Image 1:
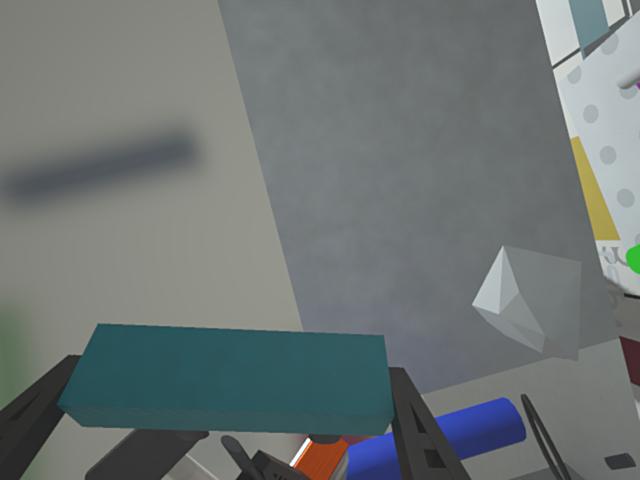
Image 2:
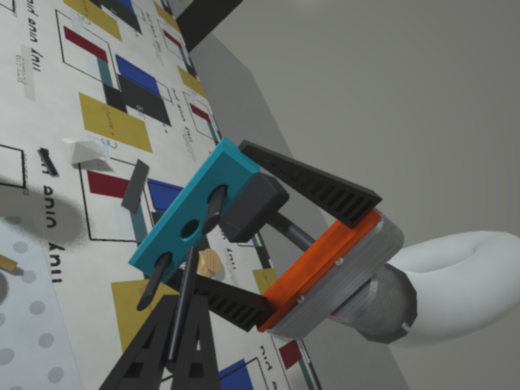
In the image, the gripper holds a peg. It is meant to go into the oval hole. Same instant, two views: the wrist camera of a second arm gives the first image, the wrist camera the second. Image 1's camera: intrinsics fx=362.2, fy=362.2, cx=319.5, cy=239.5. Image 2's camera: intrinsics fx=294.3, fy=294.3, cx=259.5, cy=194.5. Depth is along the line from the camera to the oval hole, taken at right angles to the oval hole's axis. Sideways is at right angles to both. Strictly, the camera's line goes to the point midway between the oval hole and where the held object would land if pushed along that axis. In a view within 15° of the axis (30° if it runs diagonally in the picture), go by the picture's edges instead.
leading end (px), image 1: (231, 443)
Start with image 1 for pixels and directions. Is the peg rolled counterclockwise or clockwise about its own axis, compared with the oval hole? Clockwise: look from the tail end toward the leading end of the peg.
counterclockwise
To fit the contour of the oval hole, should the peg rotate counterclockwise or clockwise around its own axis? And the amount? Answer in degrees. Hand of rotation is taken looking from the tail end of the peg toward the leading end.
clockwise, 35°
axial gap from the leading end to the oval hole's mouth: 29 mm
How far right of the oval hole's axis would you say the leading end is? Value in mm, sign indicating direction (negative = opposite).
-9
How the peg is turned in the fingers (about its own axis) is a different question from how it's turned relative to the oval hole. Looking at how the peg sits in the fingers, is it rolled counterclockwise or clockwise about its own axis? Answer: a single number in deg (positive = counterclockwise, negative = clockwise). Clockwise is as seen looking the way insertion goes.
0
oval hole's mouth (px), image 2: (189, 230)
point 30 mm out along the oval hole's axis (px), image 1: (259, 439)
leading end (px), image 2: (193, 254)
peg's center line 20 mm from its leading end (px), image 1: (252, 474)
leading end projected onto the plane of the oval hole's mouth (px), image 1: (219, 409)
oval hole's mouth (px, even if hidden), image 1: (253, 403)
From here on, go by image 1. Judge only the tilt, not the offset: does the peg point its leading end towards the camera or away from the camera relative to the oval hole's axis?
away
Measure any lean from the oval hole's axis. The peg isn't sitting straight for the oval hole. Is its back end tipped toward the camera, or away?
Toward
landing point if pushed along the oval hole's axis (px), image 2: (204, 218)
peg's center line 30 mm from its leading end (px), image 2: (176, 347)
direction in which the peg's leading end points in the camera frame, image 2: [-0.01, -0.67, 0.74]
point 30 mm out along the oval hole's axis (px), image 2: (174, 271)
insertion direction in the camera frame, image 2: [-0.05, -0.35, 0.93]
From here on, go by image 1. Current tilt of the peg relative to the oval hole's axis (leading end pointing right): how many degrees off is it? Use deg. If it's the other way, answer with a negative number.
-11
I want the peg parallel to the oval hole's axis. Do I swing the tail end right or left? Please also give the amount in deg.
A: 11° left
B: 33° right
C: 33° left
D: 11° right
A
